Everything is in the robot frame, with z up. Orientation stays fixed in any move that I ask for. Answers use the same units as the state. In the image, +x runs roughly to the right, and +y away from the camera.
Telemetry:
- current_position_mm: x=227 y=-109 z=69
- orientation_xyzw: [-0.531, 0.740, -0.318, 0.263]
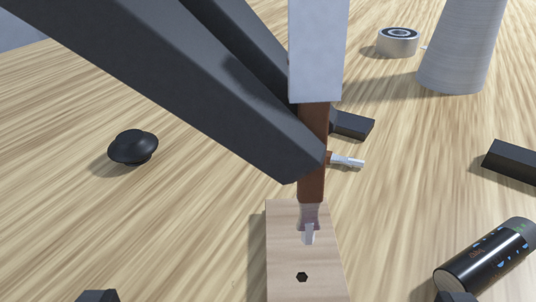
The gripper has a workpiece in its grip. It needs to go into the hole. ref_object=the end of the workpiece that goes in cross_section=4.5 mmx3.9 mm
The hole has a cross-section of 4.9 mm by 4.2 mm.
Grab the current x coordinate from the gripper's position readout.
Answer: 227

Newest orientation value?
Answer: [-0.531, 0.740, -0.318, 0.263]
